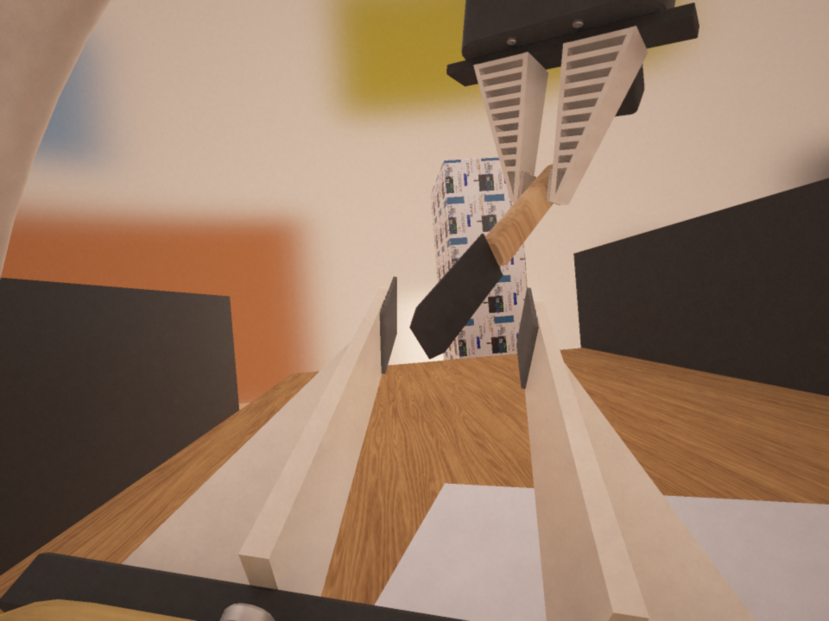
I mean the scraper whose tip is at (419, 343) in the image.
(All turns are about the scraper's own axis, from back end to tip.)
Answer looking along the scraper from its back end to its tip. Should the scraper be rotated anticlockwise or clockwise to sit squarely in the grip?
Anticlockwise
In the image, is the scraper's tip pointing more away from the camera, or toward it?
Toward
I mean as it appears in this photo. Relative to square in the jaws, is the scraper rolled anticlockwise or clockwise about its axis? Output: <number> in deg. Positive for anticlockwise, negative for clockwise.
13.7
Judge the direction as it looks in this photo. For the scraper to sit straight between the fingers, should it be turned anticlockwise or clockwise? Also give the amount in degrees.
Clockwise, 13.7 degrees
